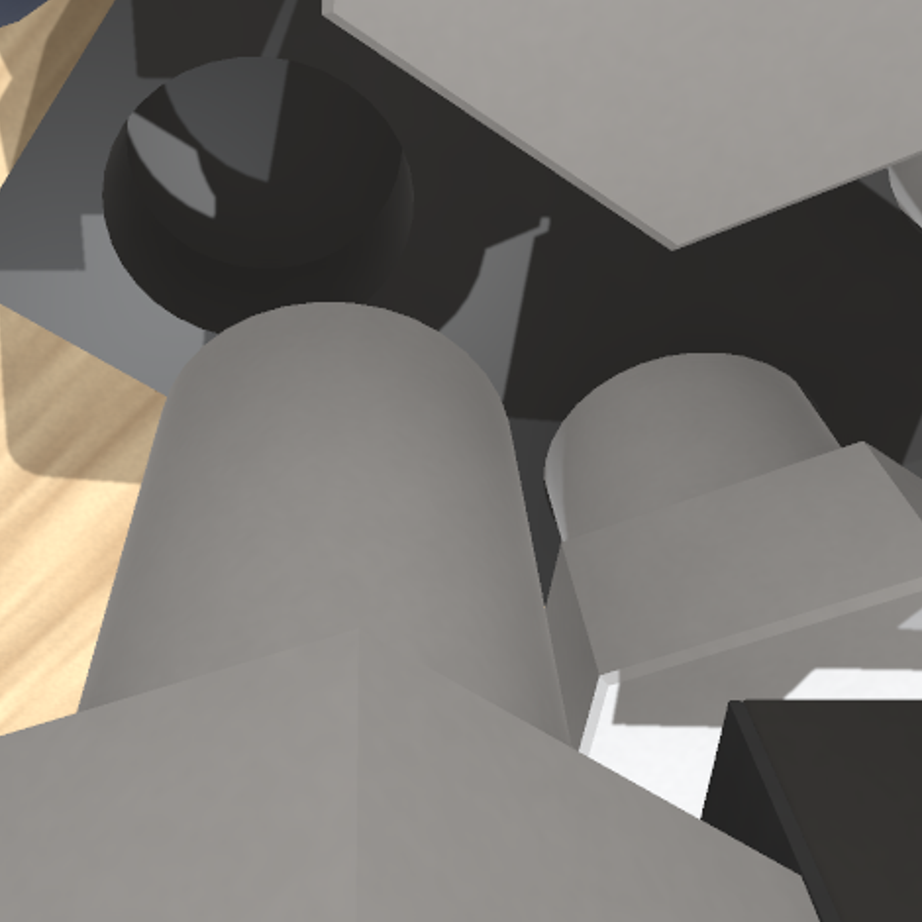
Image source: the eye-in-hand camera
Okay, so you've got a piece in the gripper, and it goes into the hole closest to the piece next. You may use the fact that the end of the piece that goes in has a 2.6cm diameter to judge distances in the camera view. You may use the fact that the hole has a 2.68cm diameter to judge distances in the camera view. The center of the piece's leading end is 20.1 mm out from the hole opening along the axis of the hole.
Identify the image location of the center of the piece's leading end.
(333, 454)

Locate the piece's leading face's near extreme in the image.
(341, 302)

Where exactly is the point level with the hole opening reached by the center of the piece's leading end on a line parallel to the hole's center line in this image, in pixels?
(329, 314)

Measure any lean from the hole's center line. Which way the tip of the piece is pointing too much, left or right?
It points too much to the right.

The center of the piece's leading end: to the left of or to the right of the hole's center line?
Right

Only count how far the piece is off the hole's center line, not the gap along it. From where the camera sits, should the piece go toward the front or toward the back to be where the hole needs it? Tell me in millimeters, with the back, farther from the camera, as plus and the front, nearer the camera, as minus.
-10 mm

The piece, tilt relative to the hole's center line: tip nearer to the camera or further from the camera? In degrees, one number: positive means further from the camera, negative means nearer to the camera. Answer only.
0

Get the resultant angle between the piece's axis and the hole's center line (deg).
2°

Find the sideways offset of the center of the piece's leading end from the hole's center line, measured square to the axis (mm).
12 mm
